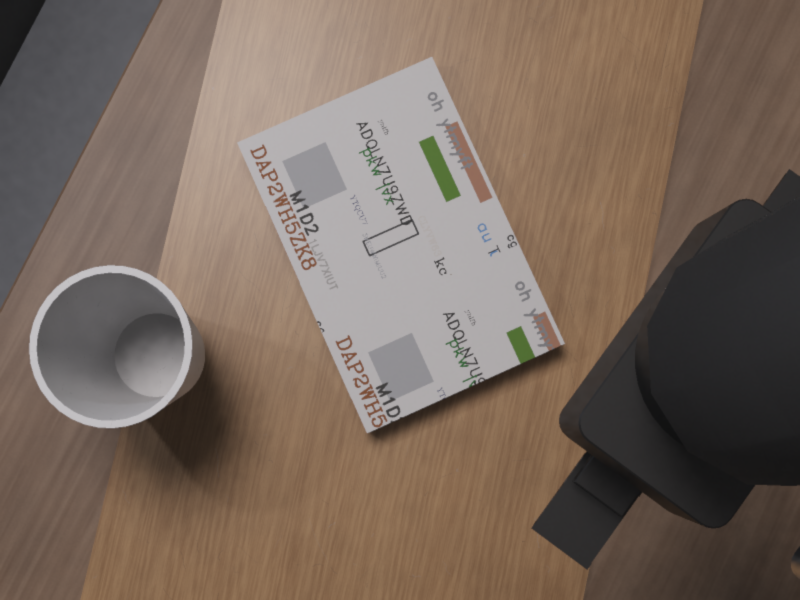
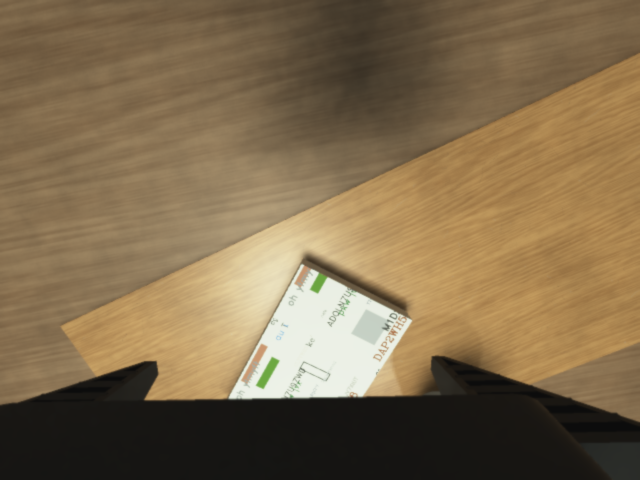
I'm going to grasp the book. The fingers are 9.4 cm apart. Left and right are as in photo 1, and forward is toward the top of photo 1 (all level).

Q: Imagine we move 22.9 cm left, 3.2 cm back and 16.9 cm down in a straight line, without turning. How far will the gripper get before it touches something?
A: About 24.6 cm
